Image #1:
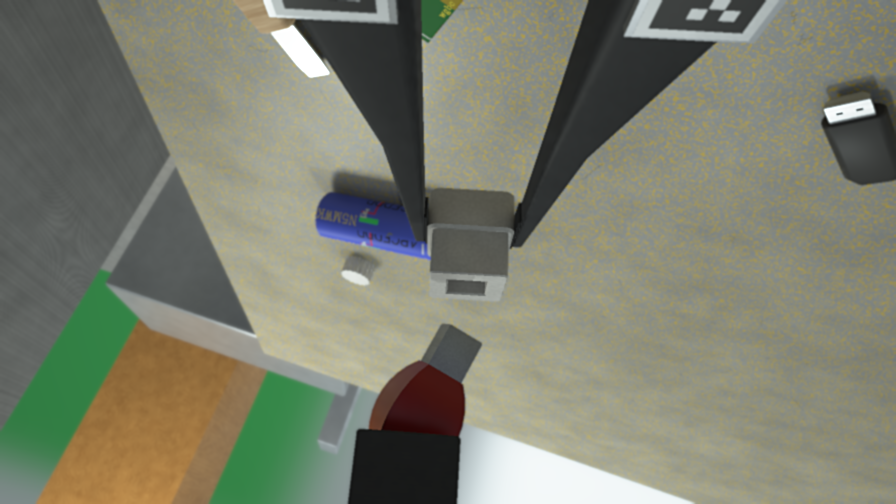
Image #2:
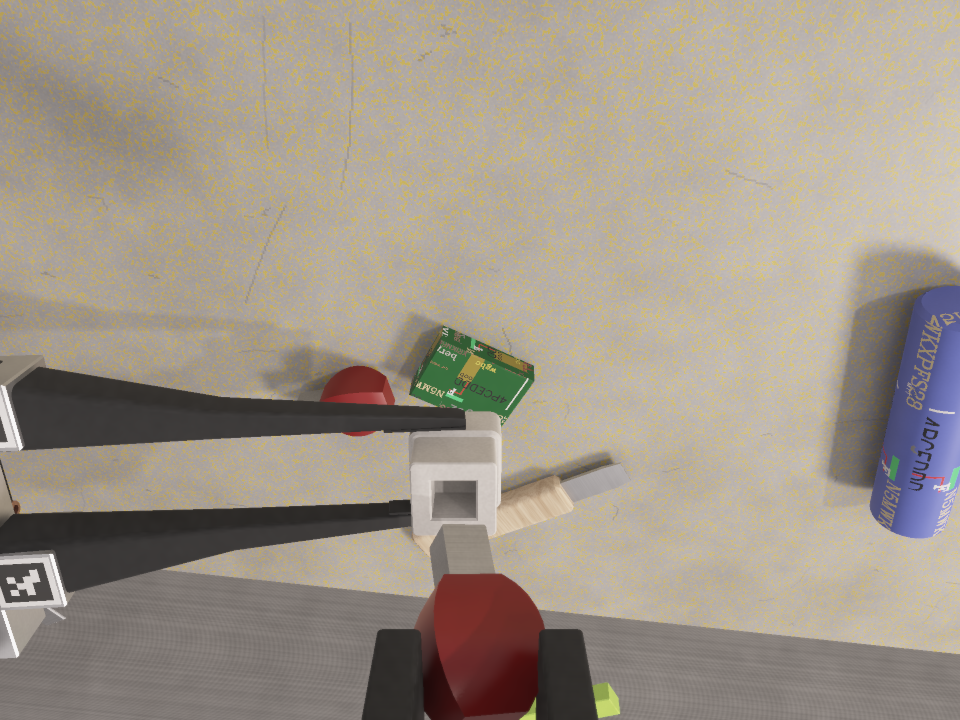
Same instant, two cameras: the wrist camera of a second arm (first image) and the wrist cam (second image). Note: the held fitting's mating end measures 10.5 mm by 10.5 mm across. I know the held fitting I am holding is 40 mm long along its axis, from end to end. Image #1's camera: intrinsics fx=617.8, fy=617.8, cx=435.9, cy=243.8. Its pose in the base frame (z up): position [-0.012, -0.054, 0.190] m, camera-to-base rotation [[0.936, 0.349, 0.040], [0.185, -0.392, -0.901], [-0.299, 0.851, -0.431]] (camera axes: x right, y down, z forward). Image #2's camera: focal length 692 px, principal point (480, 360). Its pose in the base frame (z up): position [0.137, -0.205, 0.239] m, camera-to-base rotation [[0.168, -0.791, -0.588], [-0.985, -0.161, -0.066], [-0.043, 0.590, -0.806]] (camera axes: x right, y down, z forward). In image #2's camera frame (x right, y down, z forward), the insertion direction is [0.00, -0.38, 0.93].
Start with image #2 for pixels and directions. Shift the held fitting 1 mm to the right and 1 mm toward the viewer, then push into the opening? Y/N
No. That move goes the wrong way. Tilt the held fitting's rear end 11° to the left and 26° toward the viewer, pivoting on its leading end. Roll it 17° anticlockwise, as seen from its rear end. Shift the held fitting 1 mm to the left and 1 mm toward the viewer. Then slide it straight in.
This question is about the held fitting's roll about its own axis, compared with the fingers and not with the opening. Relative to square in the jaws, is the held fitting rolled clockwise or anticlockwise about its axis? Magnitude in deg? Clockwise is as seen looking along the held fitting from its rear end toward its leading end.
clockwise, 19°
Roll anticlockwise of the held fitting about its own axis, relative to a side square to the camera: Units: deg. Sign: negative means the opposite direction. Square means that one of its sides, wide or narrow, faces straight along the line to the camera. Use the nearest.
-22
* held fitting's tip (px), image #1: (461, 332)
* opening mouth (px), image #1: (466, 287)
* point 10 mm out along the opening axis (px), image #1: (465, 321)
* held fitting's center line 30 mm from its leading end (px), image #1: (407, 430)
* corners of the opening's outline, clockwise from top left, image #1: (448, 279), (487, 282), (484, 295), (447, 293)
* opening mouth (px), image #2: (453, 500)
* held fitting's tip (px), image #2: (457, 535)
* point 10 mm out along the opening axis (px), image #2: (452, 524)
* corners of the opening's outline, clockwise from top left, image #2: (430, 481), (475, 481), (475, 519), (431, 519)
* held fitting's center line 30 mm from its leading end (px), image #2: (479, 669)
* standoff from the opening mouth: 13 mm
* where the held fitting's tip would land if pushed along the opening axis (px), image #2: (458, 503)
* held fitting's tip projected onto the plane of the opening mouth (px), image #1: (463, 289)
